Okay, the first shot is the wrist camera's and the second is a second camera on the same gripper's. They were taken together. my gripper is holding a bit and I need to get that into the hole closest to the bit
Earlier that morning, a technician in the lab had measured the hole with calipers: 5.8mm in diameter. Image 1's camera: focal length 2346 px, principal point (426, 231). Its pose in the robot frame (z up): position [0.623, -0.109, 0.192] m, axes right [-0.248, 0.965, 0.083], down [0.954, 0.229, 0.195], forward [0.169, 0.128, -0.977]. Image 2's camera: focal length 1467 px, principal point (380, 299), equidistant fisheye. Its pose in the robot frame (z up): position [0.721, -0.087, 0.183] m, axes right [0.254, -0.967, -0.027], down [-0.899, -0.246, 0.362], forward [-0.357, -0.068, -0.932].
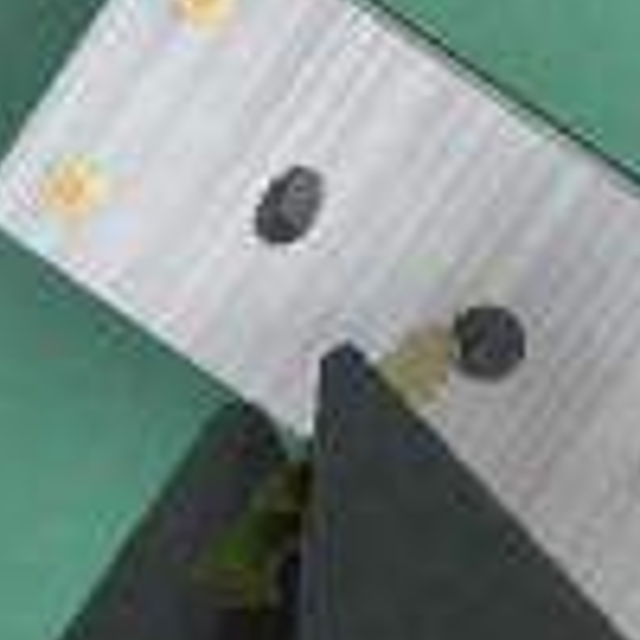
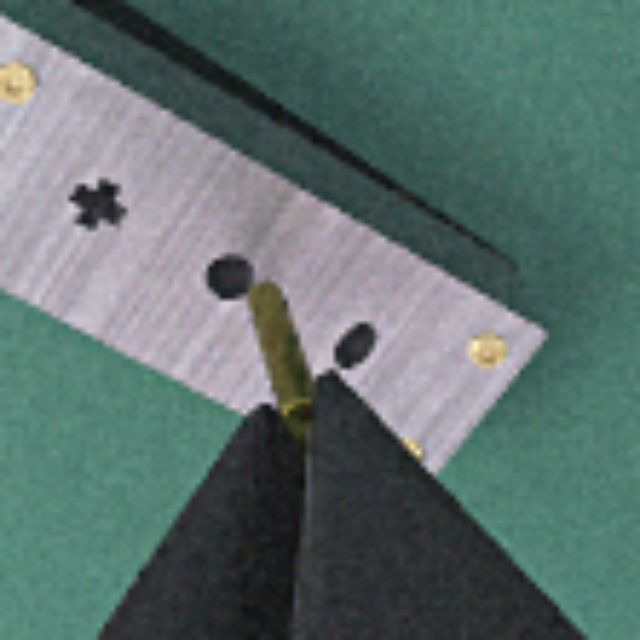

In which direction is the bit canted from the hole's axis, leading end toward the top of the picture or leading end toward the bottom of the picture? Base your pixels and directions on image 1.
Up
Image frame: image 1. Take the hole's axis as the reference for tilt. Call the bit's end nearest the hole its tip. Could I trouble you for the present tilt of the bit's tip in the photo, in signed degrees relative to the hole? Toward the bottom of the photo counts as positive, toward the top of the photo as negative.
-2°
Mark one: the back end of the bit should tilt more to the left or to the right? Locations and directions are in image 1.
right
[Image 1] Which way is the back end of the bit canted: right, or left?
It's canted left.
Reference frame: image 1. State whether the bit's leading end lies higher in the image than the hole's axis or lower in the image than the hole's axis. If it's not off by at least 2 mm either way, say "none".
none
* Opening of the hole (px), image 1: (486, 343)
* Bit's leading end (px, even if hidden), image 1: (431, 350)
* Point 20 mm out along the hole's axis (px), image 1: (470, 384)
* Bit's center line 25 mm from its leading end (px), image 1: (371, 421)
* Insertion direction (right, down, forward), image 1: [0.08, -0.09, 0.99]
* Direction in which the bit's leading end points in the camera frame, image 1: [0.15, -0.12, 0.98]
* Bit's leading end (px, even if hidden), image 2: (264, 296)
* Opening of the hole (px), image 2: (230, 277)
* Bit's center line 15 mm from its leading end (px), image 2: (284, 357)
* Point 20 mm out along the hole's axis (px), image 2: (238, 363)
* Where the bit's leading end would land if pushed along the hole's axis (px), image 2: (262, 276)
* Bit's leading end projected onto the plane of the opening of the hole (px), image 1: (436, 341)
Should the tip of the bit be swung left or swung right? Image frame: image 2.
It should be swung right.
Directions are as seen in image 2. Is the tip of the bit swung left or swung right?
It's swung left.
